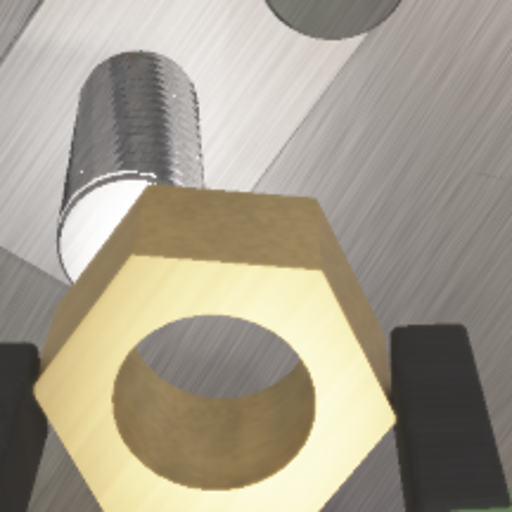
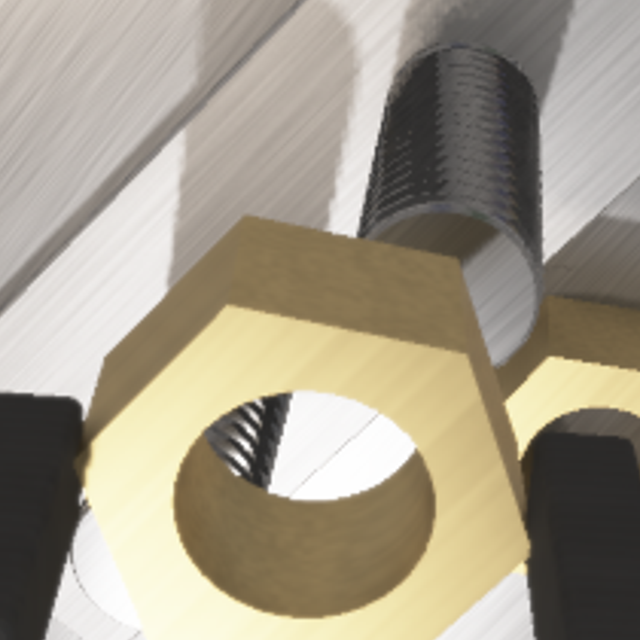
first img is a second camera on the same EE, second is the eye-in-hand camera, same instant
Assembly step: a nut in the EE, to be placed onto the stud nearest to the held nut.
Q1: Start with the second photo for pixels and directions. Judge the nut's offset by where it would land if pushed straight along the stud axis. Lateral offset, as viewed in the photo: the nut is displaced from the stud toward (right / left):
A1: Left
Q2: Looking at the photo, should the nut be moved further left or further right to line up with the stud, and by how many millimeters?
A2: Further right, 13 mm
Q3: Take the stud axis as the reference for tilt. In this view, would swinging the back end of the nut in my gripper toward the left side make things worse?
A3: No
